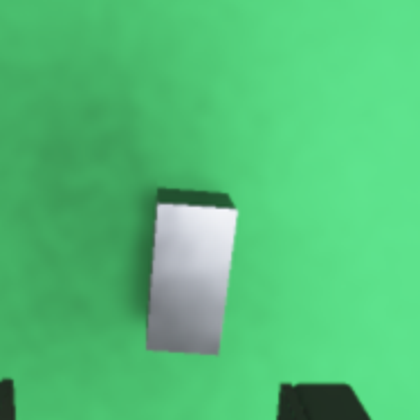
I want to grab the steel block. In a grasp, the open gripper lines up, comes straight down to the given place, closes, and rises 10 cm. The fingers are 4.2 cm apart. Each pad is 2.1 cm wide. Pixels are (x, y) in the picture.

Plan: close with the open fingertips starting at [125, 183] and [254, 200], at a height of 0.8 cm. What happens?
It's held firmly, and lifts cleanly.
